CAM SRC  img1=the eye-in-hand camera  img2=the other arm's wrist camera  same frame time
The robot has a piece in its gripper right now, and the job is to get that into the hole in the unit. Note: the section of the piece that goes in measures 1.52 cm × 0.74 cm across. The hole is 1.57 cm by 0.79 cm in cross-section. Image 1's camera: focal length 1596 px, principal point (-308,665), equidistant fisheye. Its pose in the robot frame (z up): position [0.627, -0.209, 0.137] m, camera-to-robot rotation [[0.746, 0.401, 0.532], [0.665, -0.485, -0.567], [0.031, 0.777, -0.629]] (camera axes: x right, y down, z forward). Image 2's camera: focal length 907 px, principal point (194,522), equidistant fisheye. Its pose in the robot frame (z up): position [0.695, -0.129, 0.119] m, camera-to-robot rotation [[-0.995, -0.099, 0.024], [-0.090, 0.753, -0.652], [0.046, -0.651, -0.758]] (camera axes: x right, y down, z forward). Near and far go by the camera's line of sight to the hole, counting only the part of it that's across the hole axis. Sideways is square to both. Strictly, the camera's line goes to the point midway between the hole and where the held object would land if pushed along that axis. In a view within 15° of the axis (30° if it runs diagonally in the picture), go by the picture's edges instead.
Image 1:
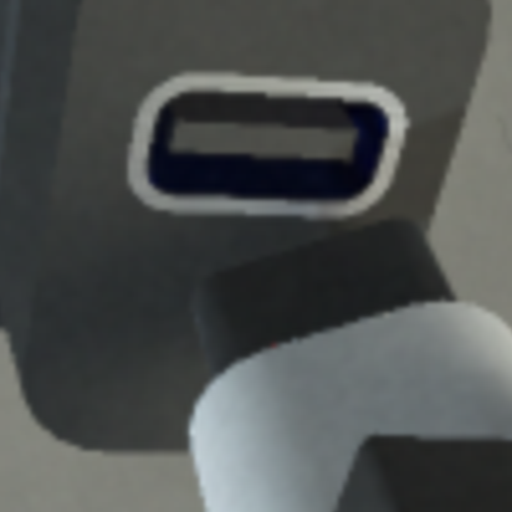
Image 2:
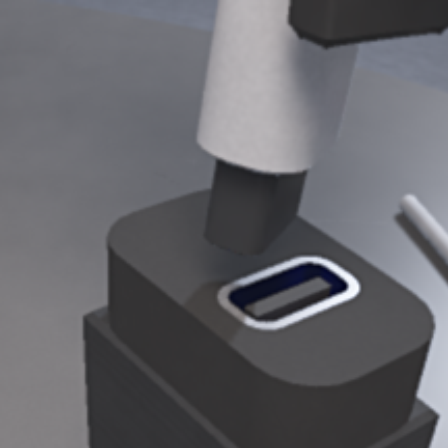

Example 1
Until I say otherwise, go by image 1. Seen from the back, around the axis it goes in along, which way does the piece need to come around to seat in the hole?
Clockwise
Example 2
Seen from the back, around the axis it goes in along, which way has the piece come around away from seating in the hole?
Counterclockwise
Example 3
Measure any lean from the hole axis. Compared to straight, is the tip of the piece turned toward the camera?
No
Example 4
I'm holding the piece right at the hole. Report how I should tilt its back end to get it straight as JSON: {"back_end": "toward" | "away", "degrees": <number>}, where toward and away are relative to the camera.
{"back_end": "away", "degrees": 4}
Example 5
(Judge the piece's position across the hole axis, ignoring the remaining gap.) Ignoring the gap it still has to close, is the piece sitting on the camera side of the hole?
No
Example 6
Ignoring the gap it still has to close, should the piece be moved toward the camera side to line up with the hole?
Yes
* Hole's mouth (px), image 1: (269,147)
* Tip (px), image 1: (314,289)
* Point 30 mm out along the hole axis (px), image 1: (441,489)
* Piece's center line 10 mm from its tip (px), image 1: (353,393)
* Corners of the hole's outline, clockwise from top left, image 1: (160,87), (397,102), (367,204), (139,195)
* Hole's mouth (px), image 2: (289,290)
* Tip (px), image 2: (251,225)
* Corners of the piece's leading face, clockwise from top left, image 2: (196,240), (248,194), (301,212), (256,261)
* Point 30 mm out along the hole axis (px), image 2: (320,60)
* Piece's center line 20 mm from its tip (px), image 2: (283,71)
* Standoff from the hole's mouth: 7.1 mm
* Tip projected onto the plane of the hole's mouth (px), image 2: (247,273)
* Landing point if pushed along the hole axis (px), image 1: (280,222)
